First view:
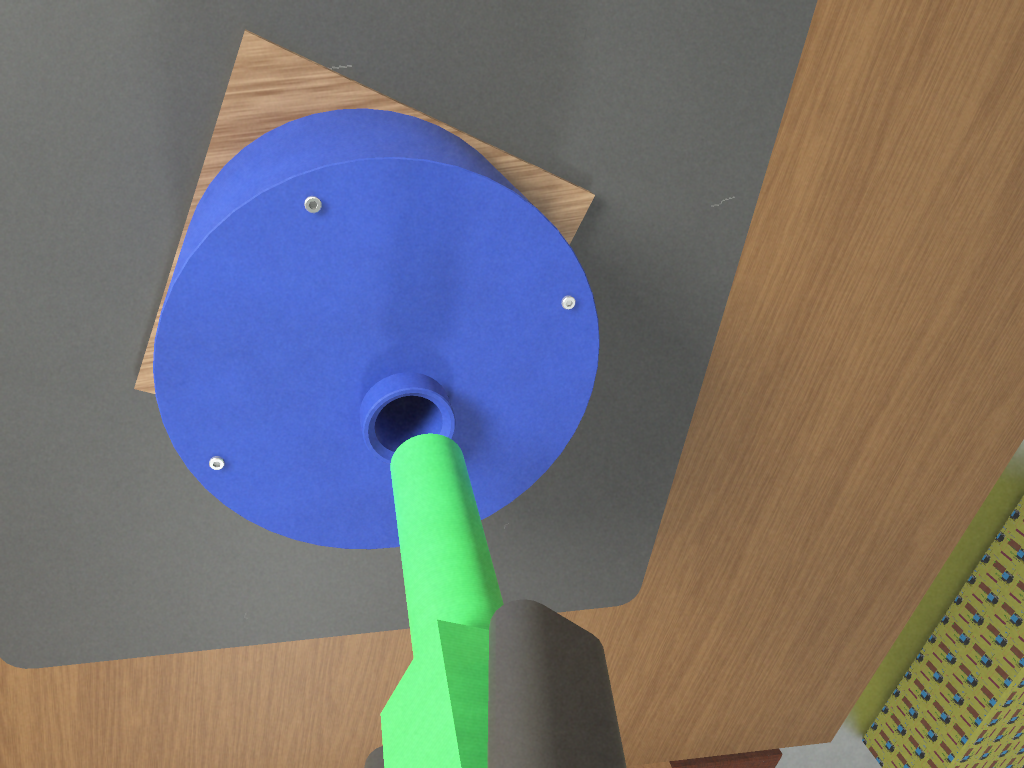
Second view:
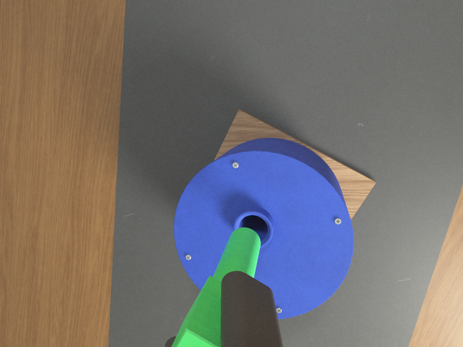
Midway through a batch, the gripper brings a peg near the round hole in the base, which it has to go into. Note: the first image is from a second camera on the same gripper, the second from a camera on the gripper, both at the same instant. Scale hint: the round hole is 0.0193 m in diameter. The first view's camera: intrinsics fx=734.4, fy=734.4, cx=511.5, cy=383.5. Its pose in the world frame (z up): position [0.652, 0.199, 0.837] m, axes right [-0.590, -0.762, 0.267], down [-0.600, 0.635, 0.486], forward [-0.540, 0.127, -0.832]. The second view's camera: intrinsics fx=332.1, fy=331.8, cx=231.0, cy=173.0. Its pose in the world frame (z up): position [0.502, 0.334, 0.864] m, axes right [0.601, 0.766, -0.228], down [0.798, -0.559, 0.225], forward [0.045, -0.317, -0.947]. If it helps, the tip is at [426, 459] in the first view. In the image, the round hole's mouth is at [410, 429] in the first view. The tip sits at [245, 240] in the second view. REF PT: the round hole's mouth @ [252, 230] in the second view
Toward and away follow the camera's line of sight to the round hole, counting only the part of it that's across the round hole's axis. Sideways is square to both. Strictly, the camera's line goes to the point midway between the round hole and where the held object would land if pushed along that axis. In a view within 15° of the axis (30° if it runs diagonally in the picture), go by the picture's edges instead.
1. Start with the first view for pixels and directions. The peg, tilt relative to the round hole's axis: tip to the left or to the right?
Right
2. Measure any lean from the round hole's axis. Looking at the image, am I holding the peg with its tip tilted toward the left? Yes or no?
No
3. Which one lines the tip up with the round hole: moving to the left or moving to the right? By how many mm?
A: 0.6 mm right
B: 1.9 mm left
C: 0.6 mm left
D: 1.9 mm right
B
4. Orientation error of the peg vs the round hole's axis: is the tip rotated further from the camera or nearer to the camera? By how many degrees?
Further, 1 degree
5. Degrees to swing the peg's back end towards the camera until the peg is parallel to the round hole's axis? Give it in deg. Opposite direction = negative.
-1
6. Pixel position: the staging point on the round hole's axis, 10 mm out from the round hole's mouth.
[415, 448]
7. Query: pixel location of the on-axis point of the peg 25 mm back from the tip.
[438, 521]
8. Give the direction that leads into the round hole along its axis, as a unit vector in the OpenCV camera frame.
[-0.27, -0.49, 0.83]
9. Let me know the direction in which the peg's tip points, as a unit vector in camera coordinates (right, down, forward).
[-0.21, -0.49, 0.85]
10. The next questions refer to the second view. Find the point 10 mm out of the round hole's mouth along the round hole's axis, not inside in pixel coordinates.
[250, 236]
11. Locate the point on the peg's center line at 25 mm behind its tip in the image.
[239, 260]
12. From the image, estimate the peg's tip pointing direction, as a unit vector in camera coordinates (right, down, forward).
[0.17, -0.23, 0.96]
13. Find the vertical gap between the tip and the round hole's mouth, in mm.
16.3 mm
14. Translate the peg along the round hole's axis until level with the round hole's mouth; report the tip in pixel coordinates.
[249, 230]
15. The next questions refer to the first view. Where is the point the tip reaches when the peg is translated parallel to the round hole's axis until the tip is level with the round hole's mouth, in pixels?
[416, 426]
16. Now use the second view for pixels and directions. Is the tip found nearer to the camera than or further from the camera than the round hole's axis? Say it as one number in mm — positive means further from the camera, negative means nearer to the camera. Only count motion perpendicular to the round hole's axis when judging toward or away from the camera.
1.1
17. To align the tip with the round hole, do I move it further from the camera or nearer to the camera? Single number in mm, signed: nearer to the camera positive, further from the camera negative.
1.1
